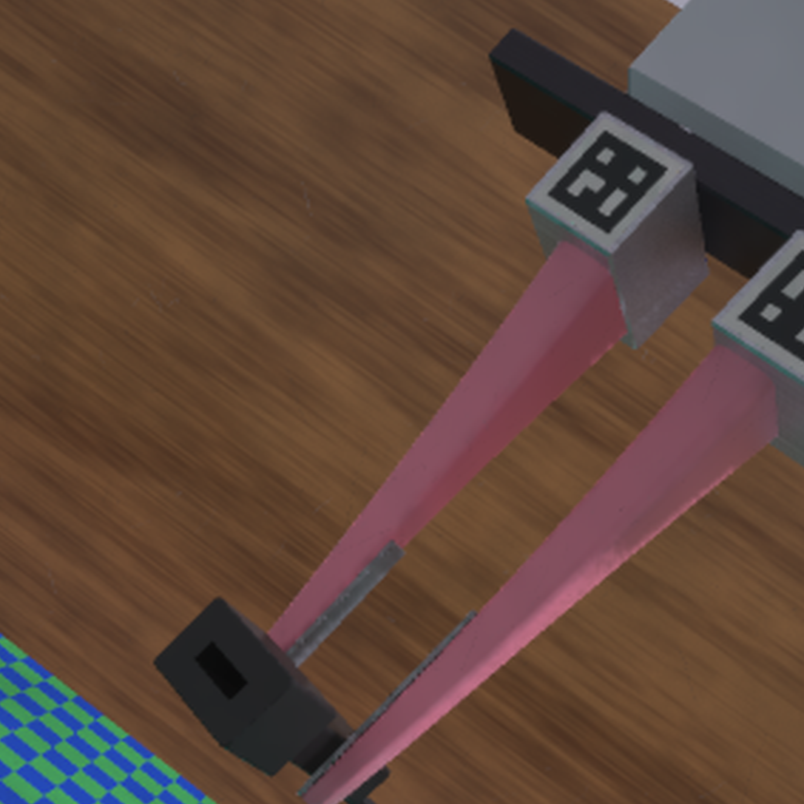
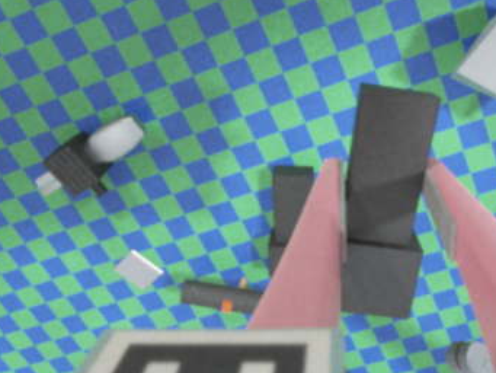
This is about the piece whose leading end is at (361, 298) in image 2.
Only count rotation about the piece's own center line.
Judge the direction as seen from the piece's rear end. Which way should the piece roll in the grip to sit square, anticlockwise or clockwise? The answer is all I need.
Clockwise
